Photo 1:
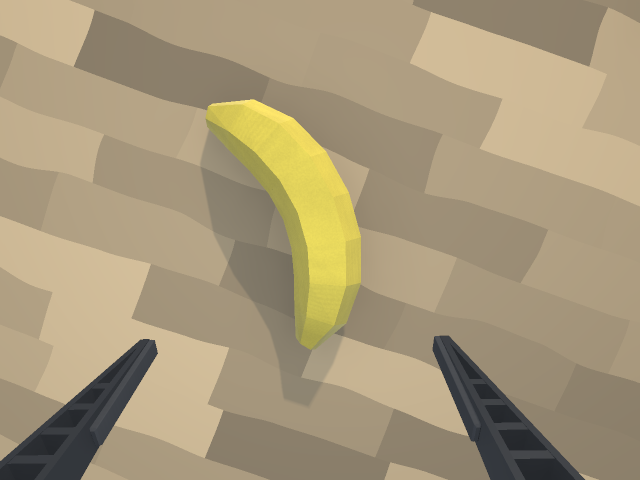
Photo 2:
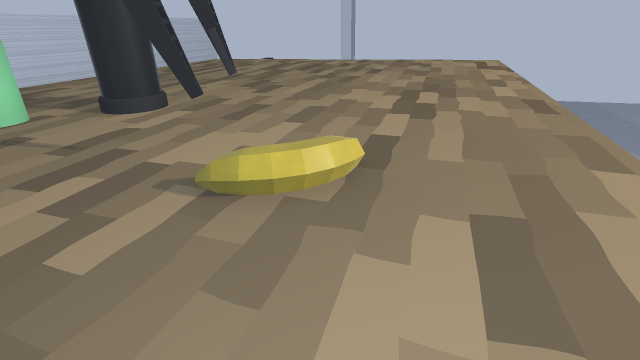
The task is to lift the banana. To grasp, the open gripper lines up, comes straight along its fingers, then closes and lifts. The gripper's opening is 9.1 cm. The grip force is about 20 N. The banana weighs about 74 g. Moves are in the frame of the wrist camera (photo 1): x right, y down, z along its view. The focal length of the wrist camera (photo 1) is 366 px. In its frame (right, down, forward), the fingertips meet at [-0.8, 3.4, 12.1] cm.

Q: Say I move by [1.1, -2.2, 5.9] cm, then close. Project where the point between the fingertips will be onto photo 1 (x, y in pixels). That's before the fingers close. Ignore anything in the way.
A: [326, 265]

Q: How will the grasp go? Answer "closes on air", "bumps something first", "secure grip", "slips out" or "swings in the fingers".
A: secure grip

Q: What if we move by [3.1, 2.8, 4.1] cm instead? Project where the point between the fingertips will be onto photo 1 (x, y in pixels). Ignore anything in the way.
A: [370, 381]

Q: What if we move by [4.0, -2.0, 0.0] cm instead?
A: [416, 284]

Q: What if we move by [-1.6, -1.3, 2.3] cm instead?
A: [257, 293]

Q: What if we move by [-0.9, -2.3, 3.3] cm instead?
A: [277, 267]

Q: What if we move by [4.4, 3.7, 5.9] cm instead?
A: [392, 384]

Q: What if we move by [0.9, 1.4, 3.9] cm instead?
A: [322, 351]

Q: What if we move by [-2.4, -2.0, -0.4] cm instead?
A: [218, 285]

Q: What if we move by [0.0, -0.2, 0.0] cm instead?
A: [294, 338]
